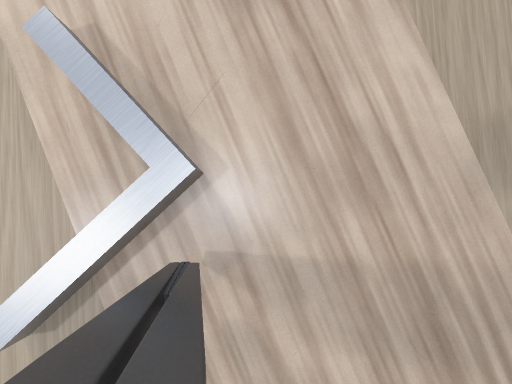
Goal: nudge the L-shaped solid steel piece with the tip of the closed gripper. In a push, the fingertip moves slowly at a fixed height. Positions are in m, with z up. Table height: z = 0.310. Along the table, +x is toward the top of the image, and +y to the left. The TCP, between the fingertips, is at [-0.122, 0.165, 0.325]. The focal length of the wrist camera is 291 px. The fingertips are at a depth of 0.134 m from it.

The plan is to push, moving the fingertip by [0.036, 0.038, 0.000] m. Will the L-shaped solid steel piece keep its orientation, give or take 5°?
Yes.

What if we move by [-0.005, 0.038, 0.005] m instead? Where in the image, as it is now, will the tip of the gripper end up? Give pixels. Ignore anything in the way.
[98, 280]

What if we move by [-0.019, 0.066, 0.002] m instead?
[40, 311]
